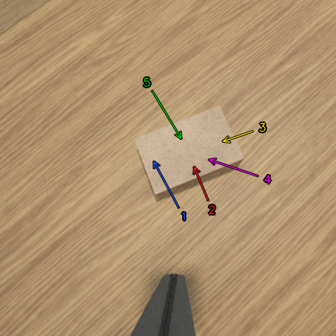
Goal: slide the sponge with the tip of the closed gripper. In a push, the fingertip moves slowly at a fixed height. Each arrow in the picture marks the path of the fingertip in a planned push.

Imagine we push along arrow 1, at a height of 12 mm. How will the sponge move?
It slides, and turns clockwise by about 30° (seen from above).

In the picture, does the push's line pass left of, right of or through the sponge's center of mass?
Left of it

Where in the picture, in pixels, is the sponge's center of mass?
[189, 152]

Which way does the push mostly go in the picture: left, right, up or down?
up

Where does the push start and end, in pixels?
From [178, 207] to [153, 161]
